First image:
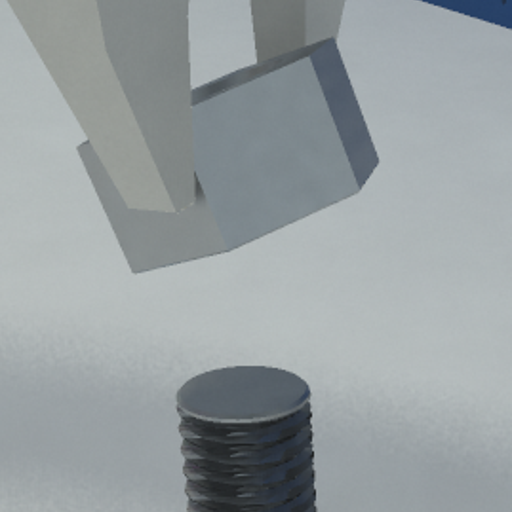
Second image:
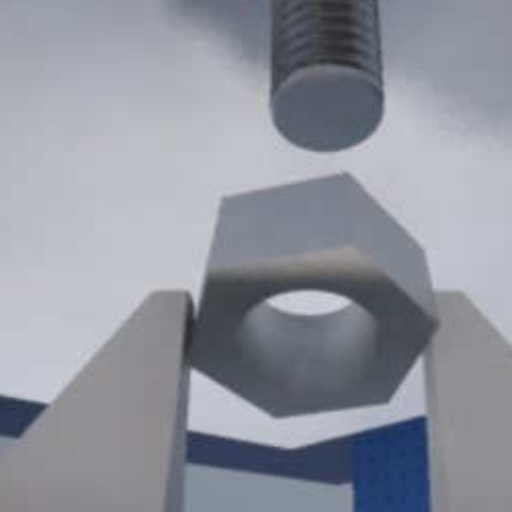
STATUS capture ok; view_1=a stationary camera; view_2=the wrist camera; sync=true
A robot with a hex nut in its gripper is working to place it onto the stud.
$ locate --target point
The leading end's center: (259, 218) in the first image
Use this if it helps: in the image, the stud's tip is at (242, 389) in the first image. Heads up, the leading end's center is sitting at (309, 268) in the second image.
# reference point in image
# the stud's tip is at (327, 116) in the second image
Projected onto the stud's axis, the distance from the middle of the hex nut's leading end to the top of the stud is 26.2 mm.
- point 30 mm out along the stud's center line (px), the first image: (226, 179)
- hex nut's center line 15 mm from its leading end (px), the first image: (213, 106)
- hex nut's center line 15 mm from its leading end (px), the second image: (308, 335)
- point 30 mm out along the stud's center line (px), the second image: (331, 271)
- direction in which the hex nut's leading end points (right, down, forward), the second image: [0.00, -0.73, 0.68]
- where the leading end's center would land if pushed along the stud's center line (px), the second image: (308, 140)
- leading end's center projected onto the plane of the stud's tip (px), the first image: (271, 402)
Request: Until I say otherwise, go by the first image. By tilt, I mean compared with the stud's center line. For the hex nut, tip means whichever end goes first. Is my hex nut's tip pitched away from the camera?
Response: No.
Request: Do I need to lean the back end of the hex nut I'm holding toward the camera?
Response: Yes.
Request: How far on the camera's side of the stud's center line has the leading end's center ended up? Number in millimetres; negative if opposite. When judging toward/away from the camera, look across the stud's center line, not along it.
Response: 5.4
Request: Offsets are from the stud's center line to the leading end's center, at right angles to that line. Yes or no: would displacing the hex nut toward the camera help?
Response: No
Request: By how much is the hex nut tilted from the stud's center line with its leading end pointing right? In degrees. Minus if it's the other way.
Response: 19
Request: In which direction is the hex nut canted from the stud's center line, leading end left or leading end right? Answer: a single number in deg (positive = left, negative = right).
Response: -19
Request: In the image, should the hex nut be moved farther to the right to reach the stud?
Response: No
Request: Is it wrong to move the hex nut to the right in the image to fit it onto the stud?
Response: Yes
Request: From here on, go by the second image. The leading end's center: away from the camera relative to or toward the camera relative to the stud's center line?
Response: away
